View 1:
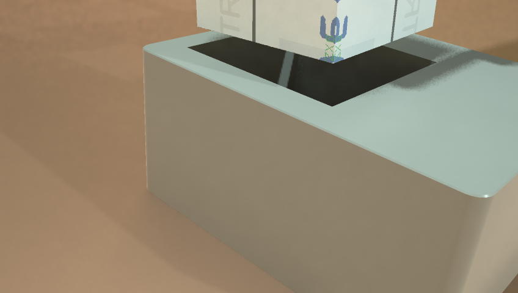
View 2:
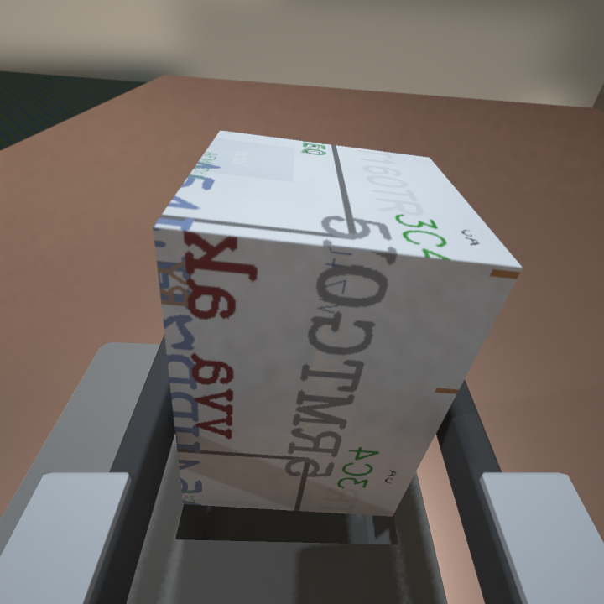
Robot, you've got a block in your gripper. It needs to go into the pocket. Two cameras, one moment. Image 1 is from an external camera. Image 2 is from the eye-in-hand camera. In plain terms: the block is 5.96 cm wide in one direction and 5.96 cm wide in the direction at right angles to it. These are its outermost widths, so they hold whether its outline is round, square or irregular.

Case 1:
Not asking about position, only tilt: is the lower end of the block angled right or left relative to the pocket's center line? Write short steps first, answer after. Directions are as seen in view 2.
Lower end at (292, 421)
50 mm back along its center line: (311, 307)
If it were straight, that would be at (299, 309)
The difference has a component of 11.9 px right
At about 3.7 px/mm, that's 11.9 / 3.7 = 3.2 mm
Its rear end leans asin(3.2 / 50) = 4° that way, so its lower end points left
Answer: Left
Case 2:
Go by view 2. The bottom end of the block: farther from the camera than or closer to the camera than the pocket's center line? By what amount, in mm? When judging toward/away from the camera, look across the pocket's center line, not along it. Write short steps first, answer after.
View 2: lower end at (292, 421), pocket at (291, 441)
View 1: lower end at (315, 26), pocket at (313, 54)
Let g be the gap along the axis, d the offset away from view 2's camera, and s the offset to the right in view 2
s ≈ 0.0 mm
In view 2 it looks 6.4 mm out along the axis: 0.54 g + 0.84 d = 6.4
In view 1 it looks 9.9 mm out along the axis: 0.95 g - 0.25 d + 0.19 s = 9.9
Solving: g = 10.6 mm, d = 0.8 mm
Answer: Farther, 0.8 mm
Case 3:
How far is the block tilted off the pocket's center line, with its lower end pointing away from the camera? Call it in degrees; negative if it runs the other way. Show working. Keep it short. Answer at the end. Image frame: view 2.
If it were straight, the block would be seen about 35° from end-on
It's seen about 37° from end-on
Its rear end leans 37 - 35 = 2° farther from the camera, so its lower end points closer to the camera
Answer: -2
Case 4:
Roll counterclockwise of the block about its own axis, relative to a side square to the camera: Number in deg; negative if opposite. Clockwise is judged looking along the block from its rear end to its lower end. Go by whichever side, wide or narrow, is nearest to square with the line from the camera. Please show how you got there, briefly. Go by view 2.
Across its lower end, its midline runs from (204, 415) to (377, 428)
Square to the camera, that would run from (207, 406) to (377, 437)
So it's rolled about 7° counterclockwise
Answer: +7
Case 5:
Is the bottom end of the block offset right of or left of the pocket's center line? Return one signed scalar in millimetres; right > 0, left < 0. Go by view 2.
0.0
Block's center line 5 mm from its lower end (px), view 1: (316, 12)
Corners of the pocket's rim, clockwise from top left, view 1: (186, 47), (301, 20), (437, 62), (332, 106)
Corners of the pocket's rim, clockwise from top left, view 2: (215, 369), (369, 375), (398, 544), (175, 539)
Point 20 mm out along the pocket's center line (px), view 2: (293, 407)
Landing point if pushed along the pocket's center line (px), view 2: (291, 439)
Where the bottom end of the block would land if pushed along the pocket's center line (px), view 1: (312, 55)
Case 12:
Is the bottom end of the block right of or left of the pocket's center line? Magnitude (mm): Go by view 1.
Left, 0.5 mm
